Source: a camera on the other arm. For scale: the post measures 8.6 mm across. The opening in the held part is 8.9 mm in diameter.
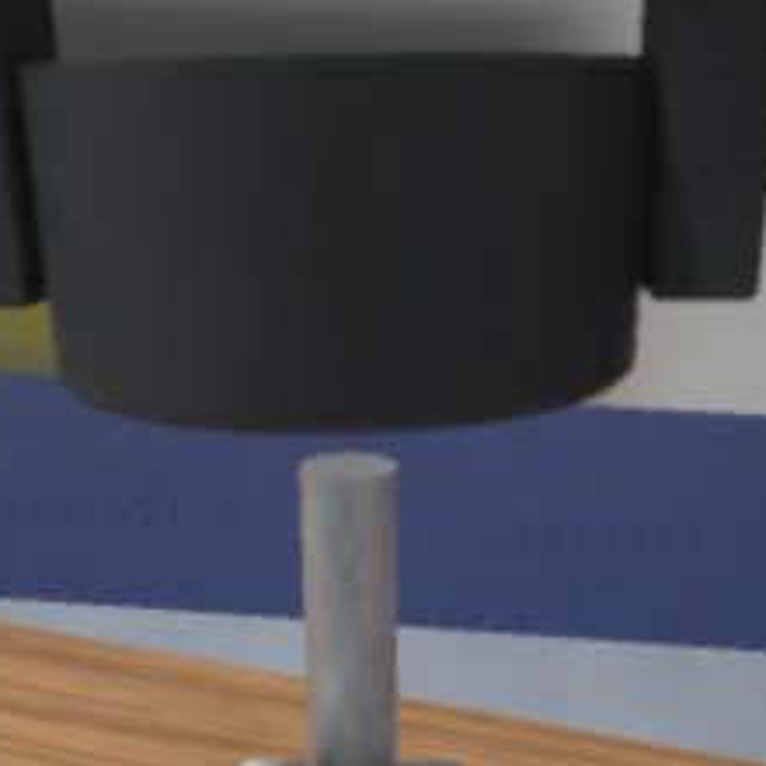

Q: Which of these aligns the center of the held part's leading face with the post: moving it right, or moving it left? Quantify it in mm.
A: 0 mm
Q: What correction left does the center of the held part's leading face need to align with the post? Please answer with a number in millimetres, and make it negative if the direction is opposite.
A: 0
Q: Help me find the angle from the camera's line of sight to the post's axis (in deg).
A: 74 deg
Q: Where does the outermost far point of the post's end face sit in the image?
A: (348, 453)
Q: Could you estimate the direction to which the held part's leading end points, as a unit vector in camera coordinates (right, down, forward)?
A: [0.02, 0.92, 0.40]
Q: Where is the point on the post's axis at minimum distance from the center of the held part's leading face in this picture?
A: (346, 325)
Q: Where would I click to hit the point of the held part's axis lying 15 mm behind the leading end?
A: (341, 139)
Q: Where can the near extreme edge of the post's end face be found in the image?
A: (348, 479)
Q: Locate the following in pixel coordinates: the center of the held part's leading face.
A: (348, 368)
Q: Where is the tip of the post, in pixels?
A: (348, 466)
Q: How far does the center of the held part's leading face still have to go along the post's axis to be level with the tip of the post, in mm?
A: 12 mm
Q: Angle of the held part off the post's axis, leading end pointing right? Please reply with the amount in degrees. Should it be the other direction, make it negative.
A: 1
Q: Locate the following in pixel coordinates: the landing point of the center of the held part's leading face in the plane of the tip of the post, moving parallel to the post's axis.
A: (351, 531)
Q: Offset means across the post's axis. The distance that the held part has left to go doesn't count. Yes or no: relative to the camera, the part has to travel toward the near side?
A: No
